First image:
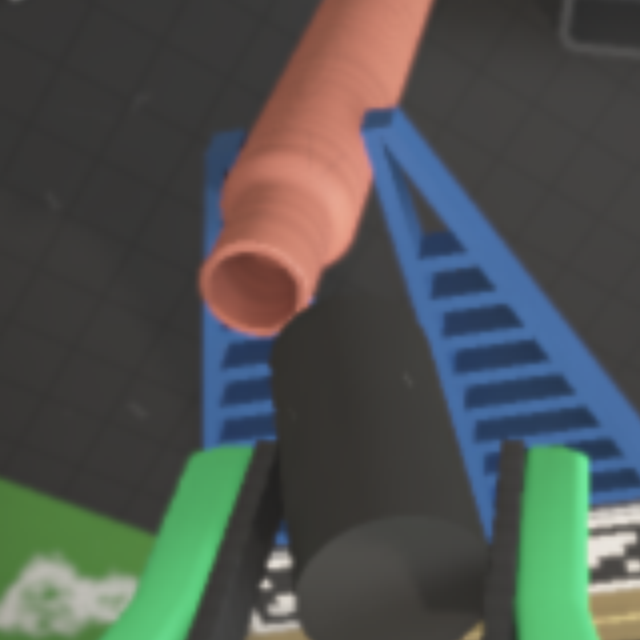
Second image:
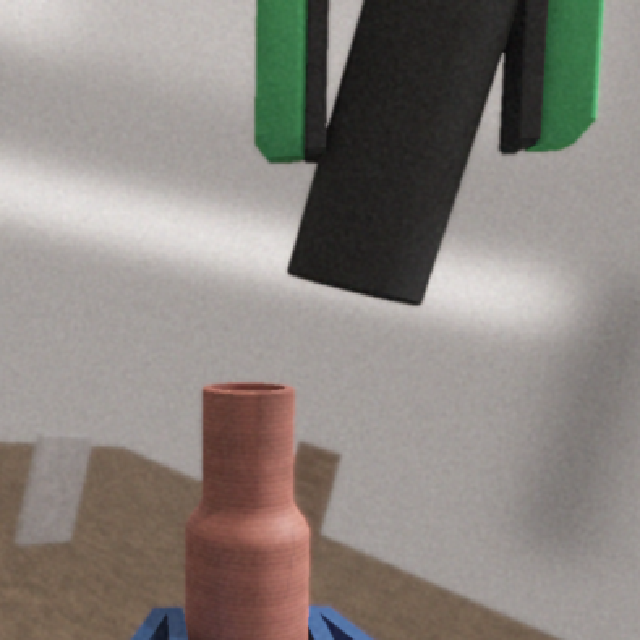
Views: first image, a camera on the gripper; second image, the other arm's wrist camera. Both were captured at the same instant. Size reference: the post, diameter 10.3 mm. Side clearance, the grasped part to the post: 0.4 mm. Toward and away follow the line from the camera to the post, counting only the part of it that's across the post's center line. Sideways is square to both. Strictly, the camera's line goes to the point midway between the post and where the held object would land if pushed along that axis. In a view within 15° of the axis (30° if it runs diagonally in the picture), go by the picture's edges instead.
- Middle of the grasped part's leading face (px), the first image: (351, 361)
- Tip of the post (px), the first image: (254, 291)
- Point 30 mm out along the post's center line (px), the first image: (168, 489)
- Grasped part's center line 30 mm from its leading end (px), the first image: (396, 590)
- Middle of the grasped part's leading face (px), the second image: (351, 290)
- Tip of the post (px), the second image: (247, 387)
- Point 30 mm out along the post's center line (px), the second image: (250, 108)
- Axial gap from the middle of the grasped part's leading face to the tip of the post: 11 mm
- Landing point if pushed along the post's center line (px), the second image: (348, 389)
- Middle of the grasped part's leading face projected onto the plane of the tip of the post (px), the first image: (368, 300)
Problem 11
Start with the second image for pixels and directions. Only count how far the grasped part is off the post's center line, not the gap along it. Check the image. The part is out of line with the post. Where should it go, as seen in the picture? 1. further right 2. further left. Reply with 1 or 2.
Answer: 2
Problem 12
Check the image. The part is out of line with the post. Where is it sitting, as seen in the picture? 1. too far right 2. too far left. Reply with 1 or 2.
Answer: 1
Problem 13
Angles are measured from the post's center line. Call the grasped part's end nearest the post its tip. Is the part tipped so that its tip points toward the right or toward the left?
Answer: Its tip points toward the left.
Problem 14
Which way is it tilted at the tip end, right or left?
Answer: left
